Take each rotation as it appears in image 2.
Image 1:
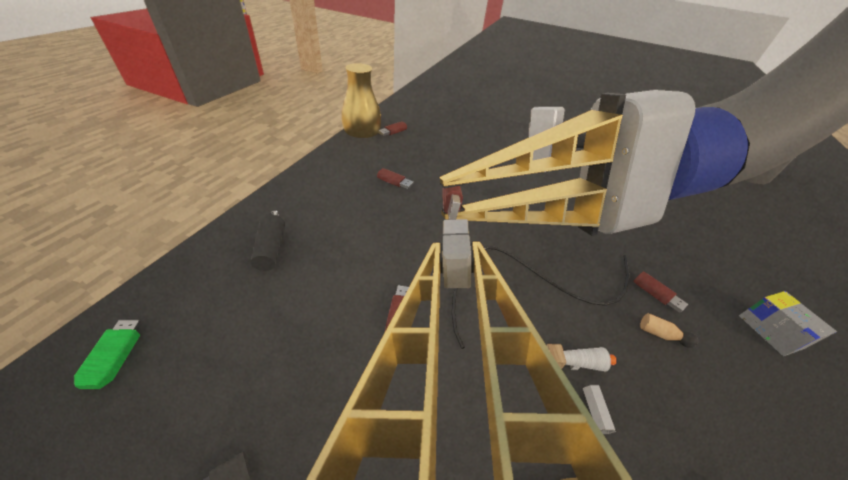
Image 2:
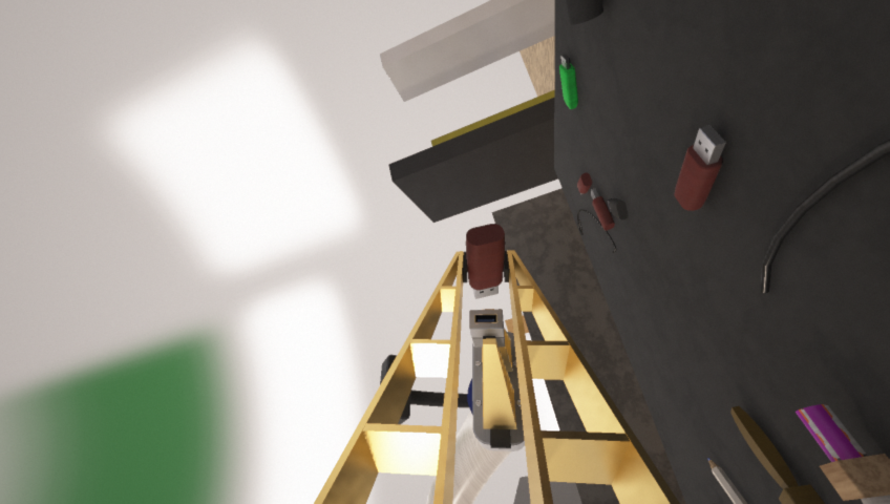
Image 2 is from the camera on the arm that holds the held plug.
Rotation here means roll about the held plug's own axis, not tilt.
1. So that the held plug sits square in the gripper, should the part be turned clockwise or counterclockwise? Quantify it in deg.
15° clockwise

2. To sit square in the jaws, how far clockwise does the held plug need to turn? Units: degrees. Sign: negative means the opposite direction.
+15
